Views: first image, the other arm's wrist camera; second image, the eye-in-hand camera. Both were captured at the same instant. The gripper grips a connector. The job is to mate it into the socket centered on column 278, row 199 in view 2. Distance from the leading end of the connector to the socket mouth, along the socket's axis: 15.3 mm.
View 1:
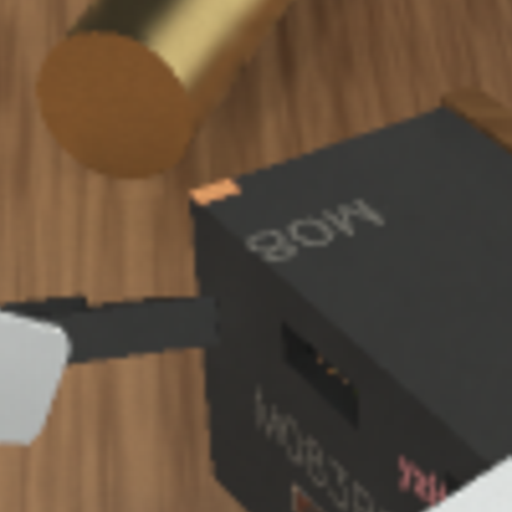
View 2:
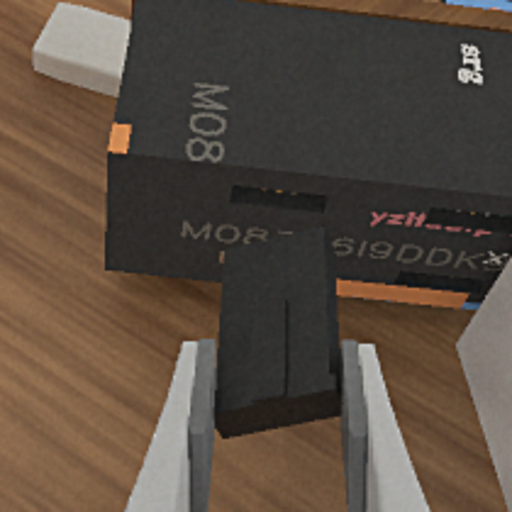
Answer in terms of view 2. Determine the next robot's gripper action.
Swing the connector's back end 13° to the far side, pivoting on its leading end. Twist it 28° clockwise, as seen from its back end. Move the connector 12.5 mm to the far side. Then push it straight in.

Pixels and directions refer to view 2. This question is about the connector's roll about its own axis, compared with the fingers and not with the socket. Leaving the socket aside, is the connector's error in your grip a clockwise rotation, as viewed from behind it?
No

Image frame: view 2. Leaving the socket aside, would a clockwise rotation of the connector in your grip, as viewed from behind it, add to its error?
No
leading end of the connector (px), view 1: (183, 320)
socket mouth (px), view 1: (319, 374)
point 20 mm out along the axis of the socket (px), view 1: (158, 435)
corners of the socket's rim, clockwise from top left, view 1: (281, 319), (357, 389), (359, 432), (284, 361)
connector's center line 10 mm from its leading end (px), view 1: (98, 331)
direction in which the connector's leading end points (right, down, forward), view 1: [0.86, -0.12, 0.50]
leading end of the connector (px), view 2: (279, 247)
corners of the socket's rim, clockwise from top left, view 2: (232, 185), (329, 195), (323, 213), (229, 202)
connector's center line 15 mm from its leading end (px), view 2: (278, 335)
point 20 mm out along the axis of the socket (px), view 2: (274, 315)
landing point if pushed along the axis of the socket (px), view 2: (282, 158)
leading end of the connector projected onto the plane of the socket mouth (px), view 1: (309, 275)
